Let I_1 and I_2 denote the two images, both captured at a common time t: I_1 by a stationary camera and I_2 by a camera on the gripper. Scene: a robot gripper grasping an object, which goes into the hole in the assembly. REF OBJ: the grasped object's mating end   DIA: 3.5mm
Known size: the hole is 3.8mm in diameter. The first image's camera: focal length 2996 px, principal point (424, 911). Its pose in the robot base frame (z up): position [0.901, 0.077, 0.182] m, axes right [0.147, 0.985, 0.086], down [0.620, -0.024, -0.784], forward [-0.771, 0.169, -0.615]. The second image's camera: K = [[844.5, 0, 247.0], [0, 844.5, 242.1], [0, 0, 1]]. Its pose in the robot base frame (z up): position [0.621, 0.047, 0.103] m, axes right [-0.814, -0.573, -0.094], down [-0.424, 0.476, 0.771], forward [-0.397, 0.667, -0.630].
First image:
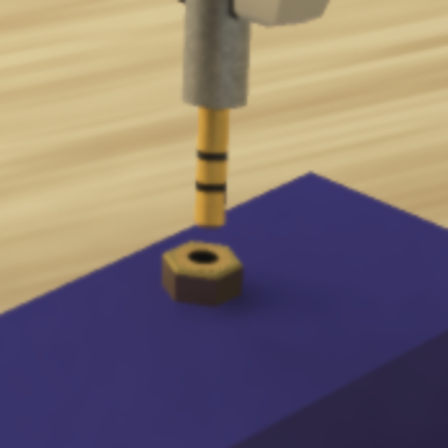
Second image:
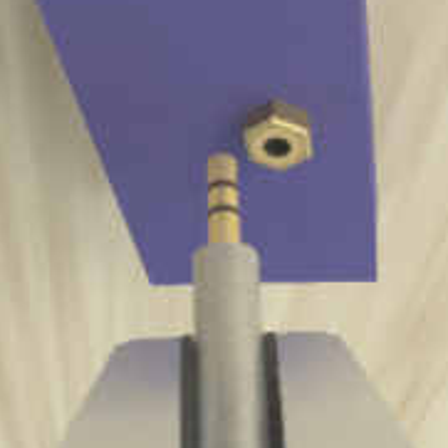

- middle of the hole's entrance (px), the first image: (203, 257)
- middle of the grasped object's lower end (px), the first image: (209, 226)
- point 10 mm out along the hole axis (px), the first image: (206, 177)
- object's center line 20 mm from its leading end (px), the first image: (216, 46)
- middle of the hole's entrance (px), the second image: (277, 147)
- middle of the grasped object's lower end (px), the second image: (221, 160)
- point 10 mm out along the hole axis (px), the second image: (271, 204)
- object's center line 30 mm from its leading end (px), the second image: (230, 393)
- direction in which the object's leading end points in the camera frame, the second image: [-0.05, -0.84, 0.54]
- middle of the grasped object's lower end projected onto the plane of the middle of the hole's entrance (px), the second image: (228, 116)
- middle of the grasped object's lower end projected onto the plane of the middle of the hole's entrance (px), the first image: (206, 288)
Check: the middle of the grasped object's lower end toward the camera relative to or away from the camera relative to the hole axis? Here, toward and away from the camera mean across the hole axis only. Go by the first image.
toward
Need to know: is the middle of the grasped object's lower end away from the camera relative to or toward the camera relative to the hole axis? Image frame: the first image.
toward
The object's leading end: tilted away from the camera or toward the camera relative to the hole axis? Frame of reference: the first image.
toward
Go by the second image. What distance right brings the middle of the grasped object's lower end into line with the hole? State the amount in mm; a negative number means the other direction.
+7
